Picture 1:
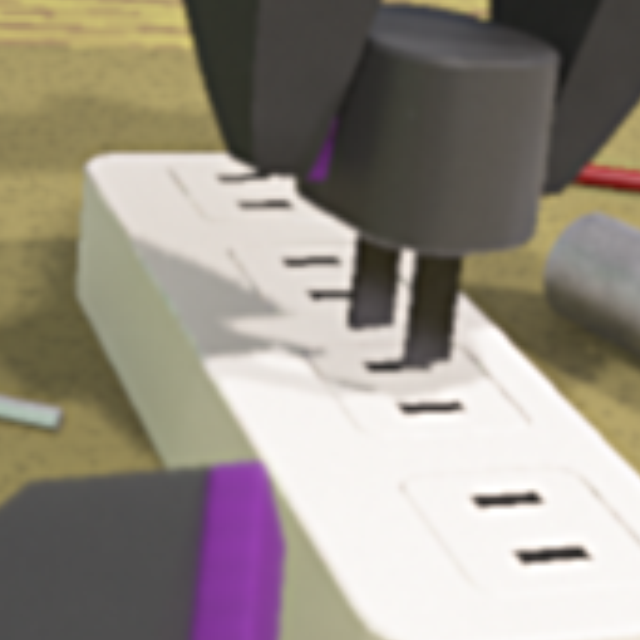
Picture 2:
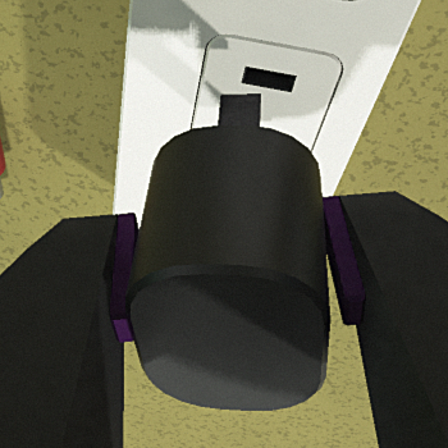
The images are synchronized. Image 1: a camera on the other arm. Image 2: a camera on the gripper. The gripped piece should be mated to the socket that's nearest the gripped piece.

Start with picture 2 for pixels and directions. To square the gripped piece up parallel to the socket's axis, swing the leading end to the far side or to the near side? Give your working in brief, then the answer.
If it were straight, the gripped piece would be seen about 44° from end-on
It's seen about 42° from end-on
Its rear end leans 44 - 42 = 2° to the near side, so its leading end points to the far side
Final answer: Near side

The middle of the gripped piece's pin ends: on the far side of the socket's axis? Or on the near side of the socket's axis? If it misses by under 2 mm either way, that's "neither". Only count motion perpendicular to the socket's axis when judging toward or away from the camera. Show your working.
Picture 2: leading end at [242, 126], socket at [260, 107]
Picture 1: leading end at [397, 345], socket at [414, 386]
Let g be the gap along the axis, d the offset away from picture 2's camera, and s the offset to the right in picture 2
s ≈ -2.7 mm
In picture 2 it looks 3.2 mm out along the axis: 0.67 g + 0.74 d + 0.01 s = 3.2
In picture 1 it looks 4.6 mm out along the axis: 0.92 g - 0.34 d + 0.2 s = 4.6
Solving: g = 5.4 mm, d = -0.5 mm
Final answer: neither

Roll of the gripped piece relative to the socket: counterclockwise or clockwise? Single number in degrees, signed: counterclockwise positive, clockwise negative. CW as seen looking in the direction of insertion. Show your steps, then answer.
Across its leading end, its midline runs from [223, 126] to [262, 126]
Matched to the socket, that would run from [223, 122] to [261, 129]
So it's rolled about 13° counterclockwise
Final answer: 13
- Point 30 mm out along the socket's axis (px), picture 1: [440, 154]
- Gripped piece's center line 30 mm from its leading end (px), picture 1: [424, 108]
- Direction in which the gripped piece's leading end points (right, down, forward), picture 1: [-0.12, 0.96, 0.25]
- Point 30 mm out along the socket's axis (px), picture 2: [250, 254]
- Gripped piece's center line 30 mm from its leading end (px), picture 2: [233, 281]
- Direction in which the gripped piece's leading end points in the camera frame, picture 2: [0.10, -0.66, 0.75]
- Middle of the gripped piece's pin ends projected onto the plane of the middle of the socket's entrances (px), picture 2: [244, 104]
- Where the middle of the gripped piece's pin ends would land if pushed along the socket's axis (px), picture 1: [392, 386]

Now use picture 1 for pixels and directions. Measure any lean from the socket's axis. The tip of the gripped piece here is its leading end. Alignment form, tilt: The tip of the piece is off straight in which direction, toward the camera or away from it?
The tip is off straight by 2° toward the camera.
